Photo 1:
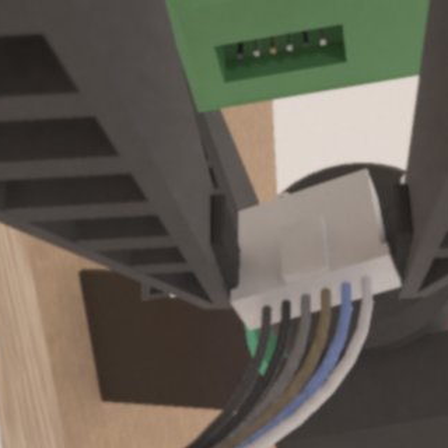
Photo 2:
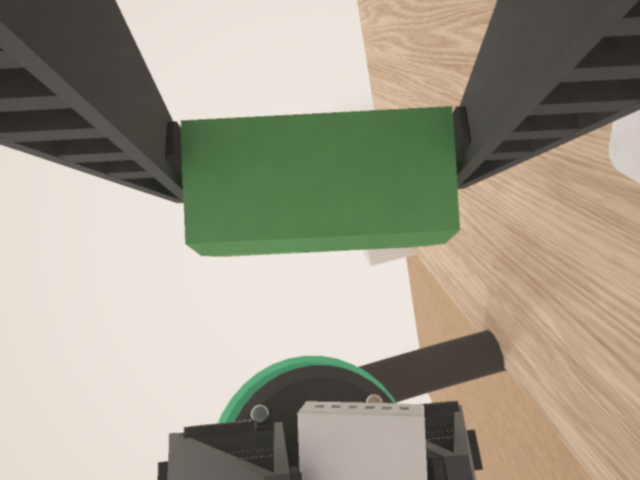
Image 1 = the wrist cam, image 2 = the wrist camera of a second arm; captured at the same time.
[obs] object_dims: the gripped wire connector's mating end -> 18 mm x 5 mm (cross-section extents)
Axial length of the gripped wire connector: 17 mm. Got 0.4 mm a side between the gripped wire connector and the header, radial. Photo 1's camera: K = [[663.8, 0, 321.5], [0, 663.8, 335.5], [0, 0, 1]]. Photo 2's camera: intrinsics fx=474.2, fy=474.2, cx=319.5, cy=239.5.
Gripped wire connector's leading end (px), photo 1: [308, 203]
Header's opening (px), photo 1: [281, 54]
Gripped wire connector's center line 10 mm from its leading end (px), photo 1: [312, 253]
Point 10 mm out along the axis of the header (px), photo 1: [282, 90]
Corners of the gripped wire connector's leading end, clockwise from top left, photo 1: [239, 209], [366, 167], [377, 196], [254, 235]
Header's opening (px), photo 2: [357, 249]
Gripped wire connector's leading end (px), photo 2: [361, 407]
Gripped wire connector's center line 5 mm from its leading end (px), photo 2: [362, 441]
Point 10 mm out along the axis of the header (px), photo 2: [360, 308]
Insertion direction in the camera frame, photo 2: [-0.05, -1.00, 0.05]
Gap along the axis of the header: 23.4 mm
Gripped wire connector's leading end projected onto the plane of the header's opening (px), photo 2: [352, 248]
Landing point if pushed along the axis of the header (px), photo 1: [301, 107]
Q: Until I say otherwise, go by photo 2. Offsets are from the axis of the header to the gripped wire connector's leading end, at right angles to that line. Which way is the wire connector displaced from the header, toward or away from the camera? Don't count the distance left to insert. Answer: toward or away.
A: toward
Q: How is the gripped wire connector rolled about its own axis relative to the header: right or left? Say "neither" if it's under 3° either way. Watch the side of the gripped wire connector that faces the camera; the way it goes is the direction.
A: Left
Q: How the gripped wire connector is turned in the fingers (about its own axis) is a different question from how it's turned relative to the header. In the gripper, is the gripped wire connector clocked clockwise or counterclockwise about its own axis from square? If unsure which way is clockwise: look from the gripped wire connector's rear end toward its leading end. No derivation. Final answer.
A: Counterclockwise
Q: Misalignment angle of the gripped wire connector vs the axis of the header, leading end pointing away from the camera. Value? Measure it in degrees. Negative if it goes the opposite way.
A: 0
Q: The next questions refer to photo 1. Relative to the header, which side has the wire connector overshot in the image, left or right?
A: Right
